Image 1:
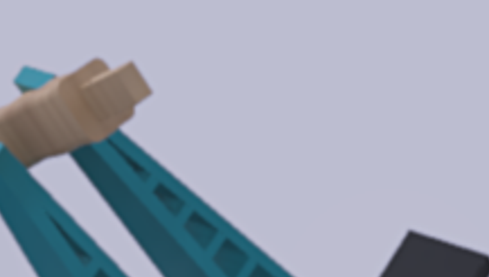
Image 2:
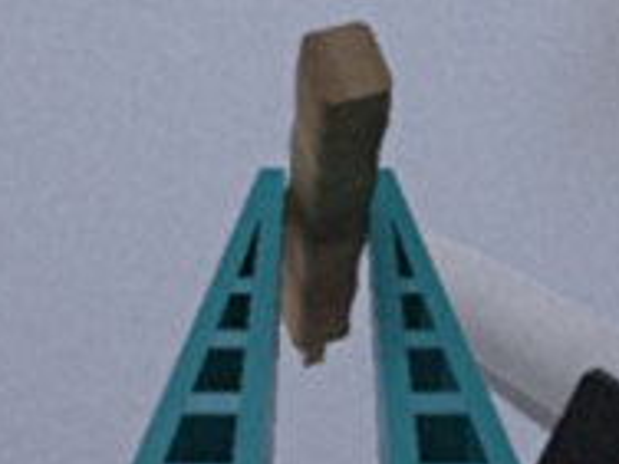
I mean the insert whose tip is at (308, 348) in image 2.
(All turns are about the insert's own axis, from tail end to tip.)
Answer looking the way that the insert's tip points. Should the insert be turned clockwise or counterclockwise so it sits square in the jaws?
clockwise
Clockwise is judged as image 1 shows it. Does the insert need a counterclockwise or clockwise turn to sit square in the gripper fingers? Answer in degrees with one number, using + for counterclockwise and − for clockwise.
18
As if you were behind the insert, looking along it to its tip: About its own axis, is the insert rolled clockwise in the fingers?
no
